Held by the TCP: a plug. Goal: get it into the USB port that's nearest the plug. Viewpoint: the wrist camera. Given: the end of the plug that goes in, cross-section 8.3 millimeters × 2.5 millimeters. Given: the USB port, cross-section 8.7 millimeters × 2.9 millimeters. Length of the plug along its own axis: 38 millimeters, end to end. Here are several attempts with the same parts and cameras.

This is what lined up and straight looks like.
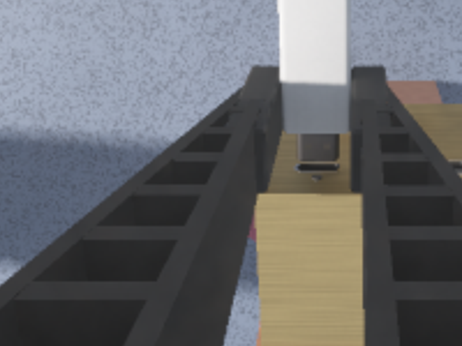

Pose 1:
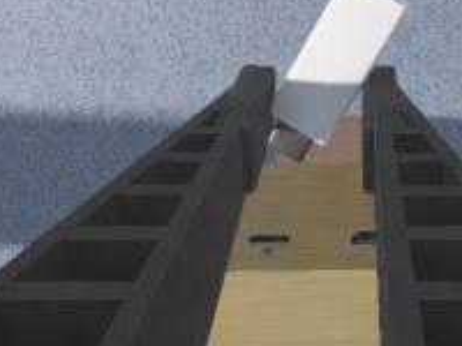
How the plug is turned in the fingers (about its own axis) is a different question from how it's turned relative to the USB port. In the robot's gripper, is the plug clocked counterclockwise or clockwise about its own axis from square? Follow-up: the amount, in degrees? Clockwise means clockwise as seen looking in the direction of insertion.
10.3° clockwise

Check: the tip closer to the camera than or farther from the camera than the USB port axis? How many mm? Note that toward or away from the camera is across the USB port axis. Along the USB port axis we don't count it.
1 mm farther

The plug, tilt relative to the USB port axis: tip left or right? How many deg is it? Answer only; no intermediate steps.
30.0° left

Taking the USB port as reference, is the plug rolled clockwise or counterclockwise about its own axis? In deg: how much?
10.3° clockwise

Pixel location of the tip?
(283, 151)

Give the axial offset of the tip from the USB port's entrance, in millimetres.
19
